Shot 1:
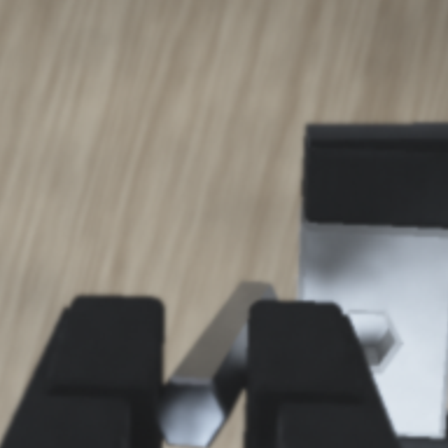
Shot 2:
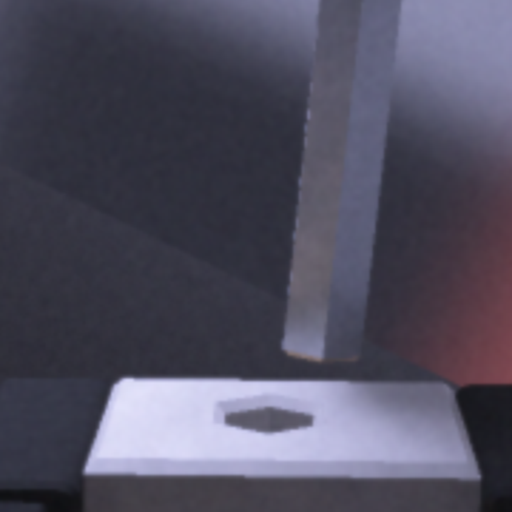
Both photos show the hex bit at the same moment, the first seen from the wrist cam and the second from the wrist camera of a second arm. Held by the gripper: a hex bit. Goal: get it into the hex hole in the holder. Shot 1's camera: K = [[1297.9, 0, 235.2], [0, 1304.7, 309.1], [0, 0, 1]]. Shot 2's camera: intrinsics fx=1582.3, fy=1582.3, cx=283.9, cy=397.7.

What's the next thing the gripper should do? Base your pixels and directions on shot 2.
Tilt the hex bit's back end 5° left and 5° toward the camera, pivoting on its tip. Shift the hex bit 4.1 mm left and 14.4 mm toward the camera. Then push it straight in.
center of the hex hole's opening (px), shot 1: (365, 341)
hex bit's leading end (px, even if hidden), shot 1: (255, 306)
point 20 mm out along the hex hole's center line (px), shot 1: (374, 395)
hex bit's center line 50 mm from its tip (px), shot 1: (192, 408)
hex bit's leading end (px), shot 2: (320, 354)
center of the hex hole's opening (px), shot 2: (269, 412)
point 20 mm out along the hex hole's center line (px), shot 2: (272, 151)
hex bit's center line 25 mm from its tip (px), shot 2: (354, 54)
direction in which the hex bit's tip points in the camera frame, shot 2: [-0.10, 0.97, 0.23]
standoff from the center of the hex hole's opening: 0.5 mm
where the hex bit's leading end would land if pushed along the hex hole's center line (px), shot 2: (320, 359)
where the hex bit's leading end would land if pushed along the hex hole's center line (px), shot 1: (255, 304)
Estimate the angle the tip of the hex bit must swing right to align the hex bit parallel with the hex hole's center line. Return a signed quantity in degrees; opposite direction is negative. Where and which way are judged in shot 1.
-4
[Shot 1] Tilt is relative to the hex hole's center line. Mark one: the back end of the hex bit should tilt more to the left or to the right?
right
